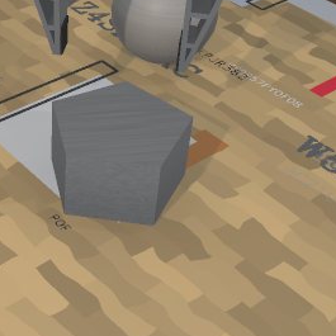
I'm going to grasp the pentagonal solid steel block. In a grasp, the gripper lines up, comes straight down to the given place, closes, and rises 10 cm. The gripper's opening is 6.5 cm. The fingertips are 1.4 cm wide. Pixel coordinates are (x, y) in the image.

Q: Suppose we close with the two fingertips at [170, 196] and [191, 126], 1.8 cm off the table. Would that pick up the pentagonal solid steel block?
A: No.
